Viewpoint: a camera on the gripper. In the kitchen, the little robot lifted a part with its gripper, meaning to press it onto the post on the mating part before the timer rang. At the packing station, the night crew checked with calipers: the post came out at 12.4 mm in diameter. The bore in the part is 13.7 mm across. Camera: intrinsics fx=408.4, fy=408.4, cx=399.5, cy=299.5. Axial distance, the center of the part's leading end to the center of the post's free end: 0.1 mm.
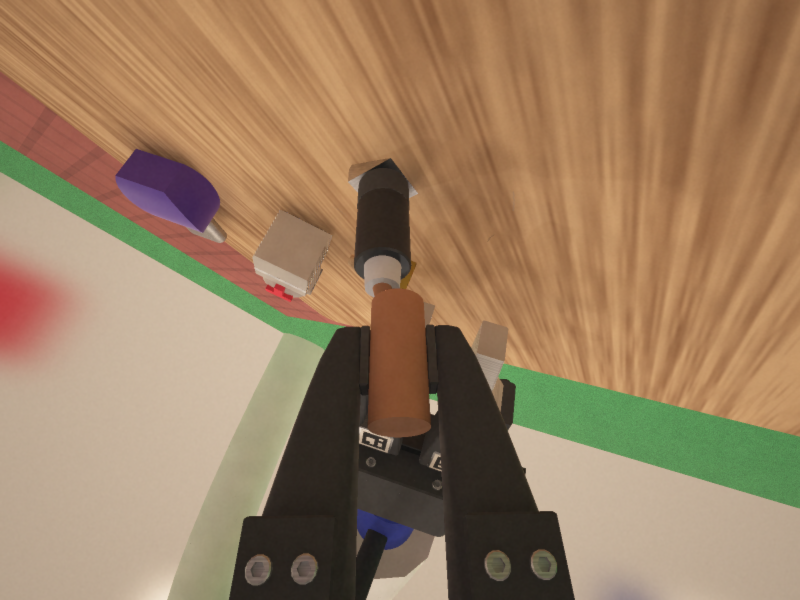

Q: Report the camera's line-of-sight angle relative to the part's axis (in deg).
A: 55.3°
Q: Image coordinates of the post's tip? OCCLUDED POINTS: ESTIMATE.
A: x=382, y=303
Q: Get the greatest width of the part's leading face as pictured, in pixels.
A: 52 px
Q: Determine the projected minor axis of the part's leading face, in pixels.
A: 30 px
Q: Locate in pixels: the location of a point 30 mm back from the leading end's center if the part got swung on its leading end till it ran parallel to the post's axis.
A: x=398, y=395
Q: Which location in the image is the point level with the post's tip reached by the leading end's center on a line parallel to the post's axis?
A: x=397, y=303
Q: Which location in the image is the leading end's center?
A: x=397, y=303
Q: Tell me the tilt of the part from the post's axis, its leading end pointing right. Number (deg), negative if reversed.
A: 0.0
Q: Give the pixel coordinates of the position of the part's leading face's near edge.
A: x=398, y=287
